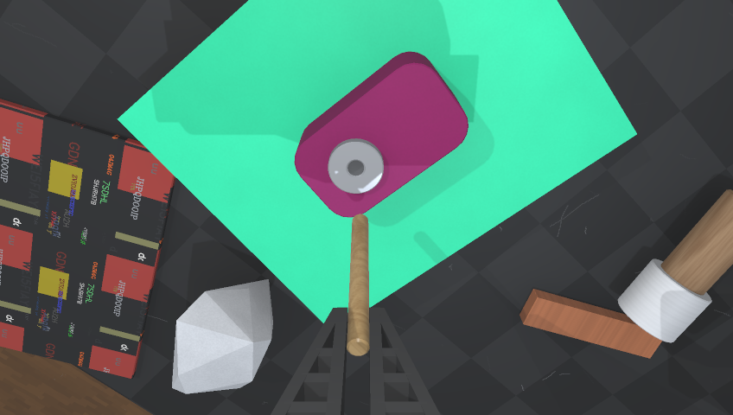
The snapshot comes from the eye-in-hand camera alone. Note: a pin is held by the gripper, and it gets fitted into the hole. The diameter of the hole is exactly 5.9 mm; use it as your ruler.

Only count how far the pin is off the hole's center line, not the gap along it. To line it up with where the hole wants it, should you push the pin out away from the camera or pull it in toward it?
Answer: Pull in
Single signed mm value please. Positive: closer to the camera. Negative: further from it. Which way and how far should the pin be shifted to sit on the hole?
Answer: 15
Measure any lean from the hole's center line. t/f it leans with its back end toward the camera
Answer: false
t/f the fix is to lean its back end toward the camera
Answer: true
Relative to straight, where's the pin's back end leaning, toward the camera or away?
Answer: It's leaning away from the camera.
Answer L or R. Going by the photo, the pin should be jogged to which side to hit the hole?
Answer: L
